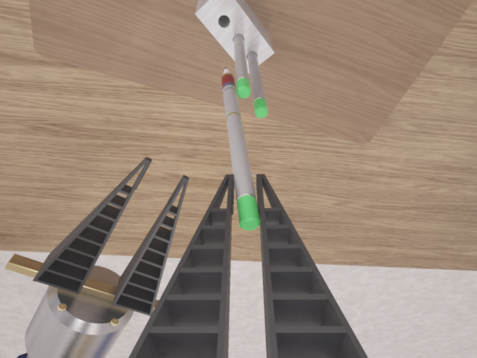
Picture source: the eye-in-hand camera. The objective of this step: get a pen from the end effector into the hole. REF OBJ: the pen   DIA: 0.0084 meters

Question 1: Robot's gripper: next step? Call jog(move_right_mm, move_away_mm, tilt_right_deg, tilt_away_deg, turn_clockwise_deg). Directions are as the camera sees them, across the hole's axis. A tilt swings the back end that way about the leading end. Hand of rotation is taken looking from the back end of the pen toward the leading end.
jog(-1.1, -12.5, -4, -4, 0)
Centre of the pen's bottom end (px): (225, 67)
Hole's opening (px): (224, 21)
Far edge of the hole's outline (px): (224, 27)
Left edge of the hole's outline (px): (218, 21)
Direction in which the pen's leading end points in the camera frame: [-0.10, -0.72, 0.69]
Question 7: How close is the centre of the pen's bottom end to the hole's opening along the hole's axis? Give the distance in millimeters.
Unclear at this size: about 37 to 66 mm. A closer look would help.
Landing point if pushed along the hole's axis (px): (225, 37)
